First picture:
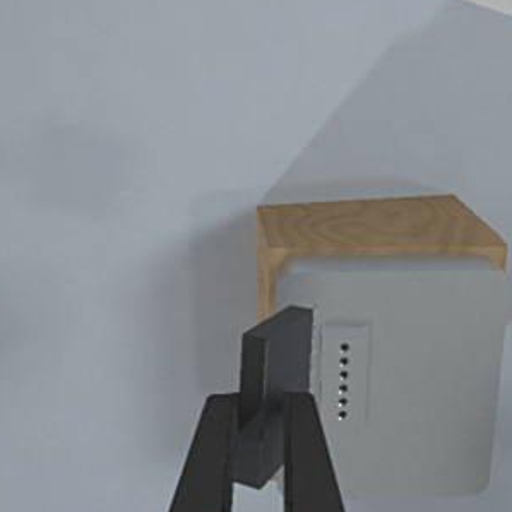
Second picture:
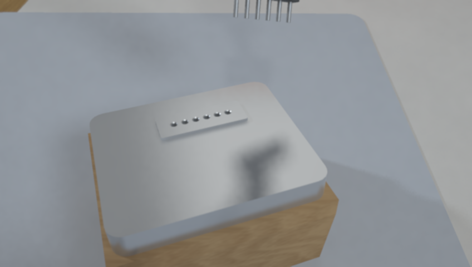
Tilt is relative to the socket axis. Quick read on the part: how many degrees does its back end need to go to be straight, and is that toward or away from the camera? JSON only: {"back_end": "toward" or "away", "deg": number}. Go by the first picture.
{"back_end": "away", "deg": 18.8}
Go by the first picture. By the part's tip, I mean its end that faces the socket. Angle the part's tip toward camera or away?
toward
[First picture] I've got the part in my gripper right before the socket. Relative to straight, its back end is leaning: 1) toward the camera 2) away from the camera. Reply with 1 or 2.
1
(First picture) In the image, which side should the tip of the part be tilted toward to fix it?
Left
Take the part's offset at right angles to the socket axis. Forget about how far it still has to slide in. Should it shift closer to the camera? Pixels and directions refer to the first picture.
No
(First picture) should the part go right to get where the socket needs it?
yes
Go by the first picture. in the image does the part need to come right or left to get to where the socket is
right
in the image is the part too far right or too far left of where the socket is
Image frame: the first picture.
too far left
